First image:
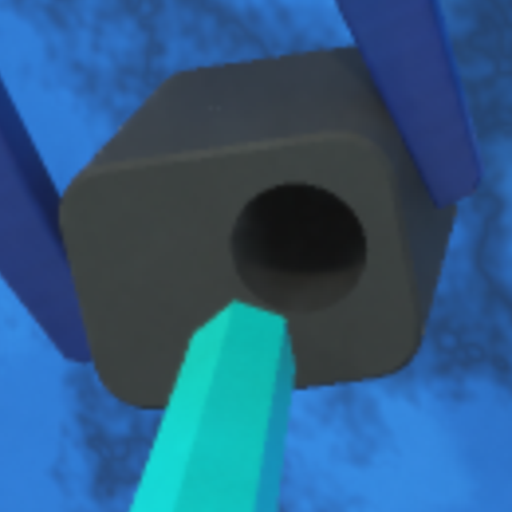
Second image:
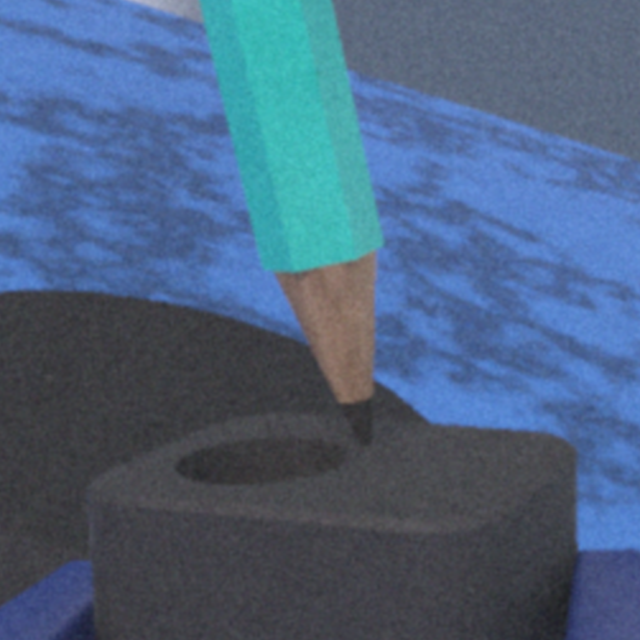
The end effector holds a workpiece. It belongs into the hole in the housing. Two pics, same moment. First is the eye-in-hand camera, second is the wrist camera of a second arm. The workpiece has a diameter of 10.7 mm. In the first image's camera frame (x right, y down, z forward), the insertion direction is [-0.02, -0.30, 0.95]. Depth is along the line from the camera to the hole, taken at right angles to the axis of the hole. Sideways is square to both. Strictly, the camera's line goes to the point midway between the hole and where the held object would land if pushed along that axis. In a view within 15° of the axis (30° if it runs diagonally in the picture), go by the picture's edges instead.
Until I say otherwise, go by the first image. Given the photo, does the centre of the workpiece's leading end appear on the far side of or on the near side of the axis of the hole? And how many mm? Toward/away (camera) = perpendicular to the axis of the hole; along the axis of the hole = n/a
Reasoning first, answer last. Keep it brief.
The first image: leading end at (253, 316), hole at (299, 248)
The second image: leading end at (366, 442), hole at (263, 459)
Let g be the gap along the axis, d the offset away from the first image's camera, and s the offset to the right in the first image
s ≈ -1.2 mm
In the first image it looks 8.8 mm out along the axis: 0.34 g + 0.94 d + 0.01 s = 8.8
In the second image it looks 0.9 mm out along the axis: 0.96 g + 0.1 d + 0.25 s = 0.9
Solving: g = 0.3 mm, d = 9.3 mm
Answer: 9.3 mm to the far side
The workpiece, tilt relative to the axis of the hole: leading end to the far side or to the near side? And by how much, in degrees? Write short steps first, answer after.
If it were straight, the workpiece would be seen about 22° from end-on
It's seen about 12° from end-on
Its back end leans 22 - 12 = 10° to the near side, so its leading end points to the far side
Answer: 10° to the far side
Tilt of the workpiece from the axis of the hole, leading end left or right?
left
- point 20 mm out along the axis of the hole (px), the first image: (268, 310)
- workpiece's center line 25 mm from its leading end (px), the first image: (240, 369)
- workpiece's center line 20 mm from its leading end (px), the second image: (318, 230)
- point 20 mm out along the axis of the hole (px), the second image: (254, 233)
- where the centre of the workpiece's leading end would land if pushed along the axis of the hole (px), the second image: (366, 444)
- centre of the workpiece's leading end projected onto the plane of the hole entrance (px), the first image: (253, 315)
